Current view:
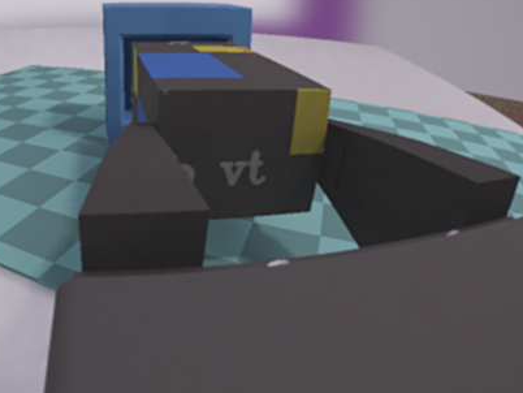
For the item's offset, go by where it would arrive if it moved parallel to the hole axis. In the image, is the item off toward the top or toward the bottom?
Top

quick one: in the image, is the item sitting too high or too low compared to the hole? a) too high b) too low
a
